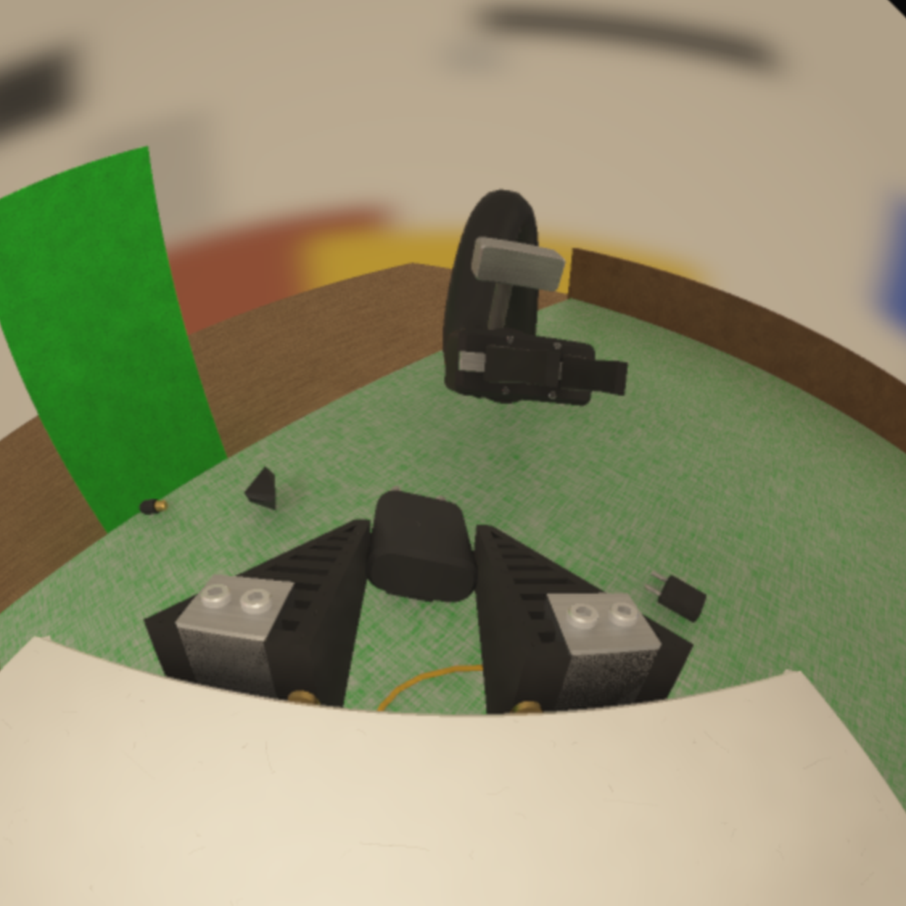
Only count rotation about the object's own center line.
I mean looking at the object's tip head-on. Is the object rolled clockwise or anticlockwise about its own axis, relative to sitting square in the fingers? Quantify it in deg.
anticlockwise, 11.8 deg
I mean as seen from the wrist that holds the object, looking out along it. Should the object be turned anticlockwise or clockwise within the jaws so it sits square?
anticlockwise
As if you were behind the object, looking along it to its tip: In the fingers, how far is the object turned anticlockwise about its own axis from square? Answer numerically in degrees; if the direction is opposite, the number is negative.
-11.8
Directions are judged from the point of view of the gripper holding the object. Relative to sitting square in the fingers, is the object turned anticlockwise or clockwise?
clockwise
